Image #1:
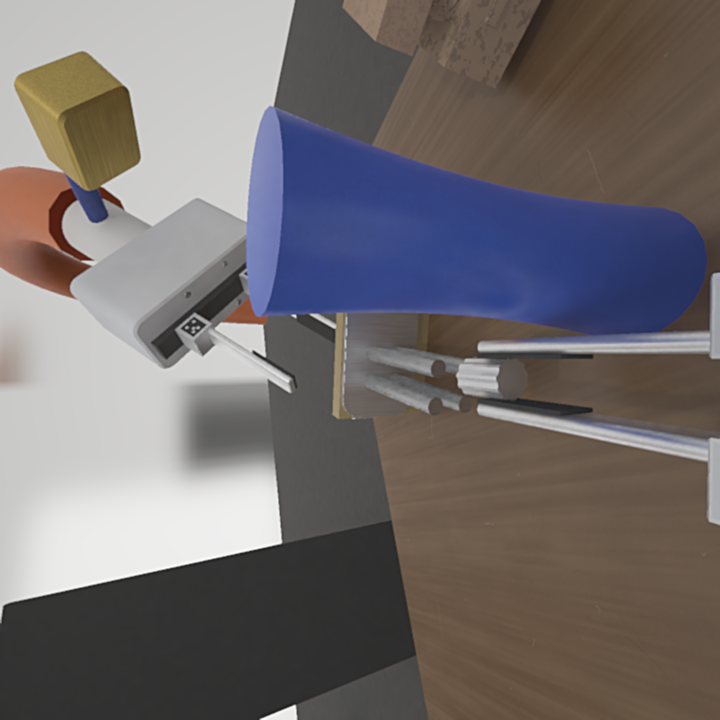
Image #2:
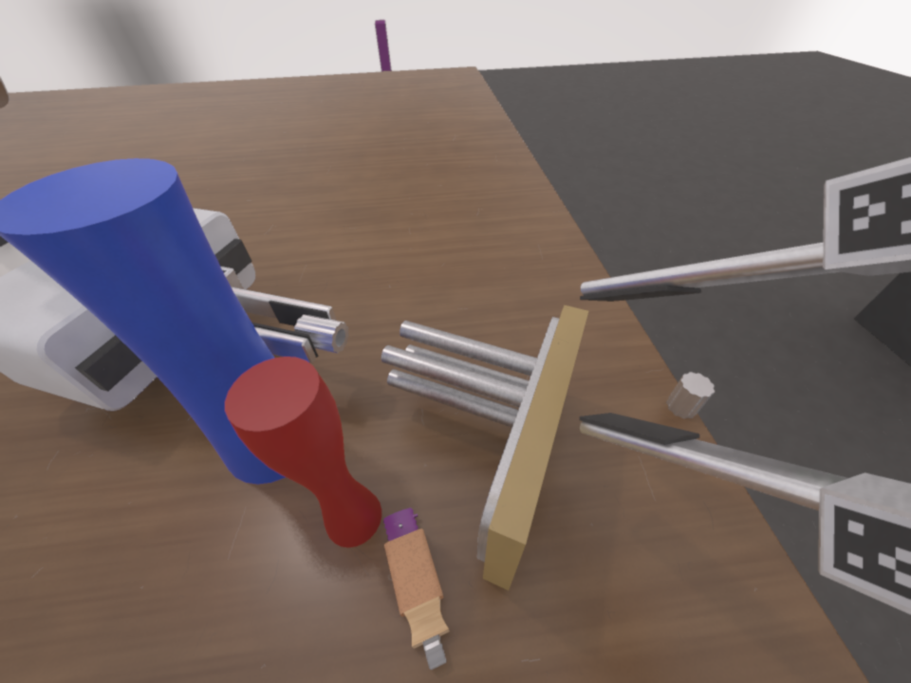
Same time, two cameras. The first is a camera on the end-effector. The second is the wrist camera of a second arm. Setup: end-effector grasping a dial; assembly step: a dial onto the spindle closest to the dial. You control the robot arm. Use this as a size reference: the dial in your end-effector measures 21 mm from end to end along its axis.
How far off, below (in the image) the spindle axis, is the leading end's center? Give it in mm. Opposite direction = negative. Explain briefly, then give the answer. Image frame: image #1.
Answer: Leading end at (471, 376), spindle at (438, 368)
Gap along the axis ≈ 24.9 mm
Pushed straight on, it lands at (434, 367)
Its miss has a component of 0.1 px toward the top of the picture
Scale that way ≈ 2.14 px/mm
Offset = 0.1 / 2.14 = 0.0 mm
=> 0.0

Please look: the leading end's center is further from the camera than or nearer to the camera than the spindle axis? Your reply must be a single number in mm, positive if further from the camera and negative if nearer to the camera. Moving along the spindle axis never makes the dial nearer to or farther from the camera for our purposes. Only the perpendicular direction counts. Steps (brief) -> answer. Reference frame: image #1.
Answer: Image #1: leading end at (471, 376), spindle at (438, 368)
Image #2: leading end at (340, 337), spindle at (386, 354)
Let g be the gap along the axis, d the offset away from image #1's camera, and s the offset downward in image #1
s ≈ 0.0 mm
In image #1 it looks 13.6 mm out along the axis: 0.62 g + 0.79 d = 13.6
In image #2 it looks 23.4 mm out along the axis: 0.9 g - 0.4 d - 0.17 s = 23.4
Solving: g = 24.9 mm, d = -2.4 mm
=> -2.4

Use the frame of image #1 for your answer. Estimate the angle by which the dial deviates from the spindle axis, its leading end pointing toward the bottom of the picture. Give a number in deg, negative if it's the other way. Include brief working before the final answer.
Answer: Leading end at (471, 376)
20 mm back along its center line: (511, 379)
If it were straight, that would be at (510, 385)
The difference has a component of 5.9 px toward the top of the picture
At about 2.82 px/mm, that's 5.9 / 2.82 = 2.1 mm
Its back end leans asin(2.1 / 20) = 6° that way, so its leading end points toward the bottom of the picture
=> 6

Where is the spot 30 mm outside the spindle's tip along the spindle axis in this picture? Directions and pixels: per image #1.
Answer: (485, 379)

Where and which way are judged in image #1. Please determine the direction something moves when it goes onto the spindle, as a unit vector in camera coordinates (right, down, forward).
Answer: [-0.42, -0.12, 0.90]

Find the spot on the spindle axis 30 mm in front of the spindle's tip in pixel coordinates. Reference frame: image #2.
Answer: (333, 337)

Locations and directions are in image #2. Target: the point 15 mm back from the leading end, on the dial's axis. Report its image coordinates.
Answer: (313, 331)

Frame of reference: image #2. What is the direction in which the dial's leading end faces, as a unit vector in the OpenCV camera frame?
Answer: [0.96, 0.19, -0.21]

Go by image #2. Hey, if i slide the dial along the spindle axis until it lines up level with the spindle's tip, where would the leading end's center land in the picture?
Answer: (384, 351)

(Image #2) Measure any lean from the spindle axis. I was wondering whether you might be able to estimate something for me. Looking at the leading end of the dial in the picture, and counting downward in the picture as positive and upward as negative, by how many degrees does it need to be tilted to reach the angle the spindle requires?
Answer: +5°

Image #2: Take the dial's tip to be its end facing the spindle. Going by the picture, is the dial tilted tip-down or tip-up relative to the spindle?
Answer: tip-up
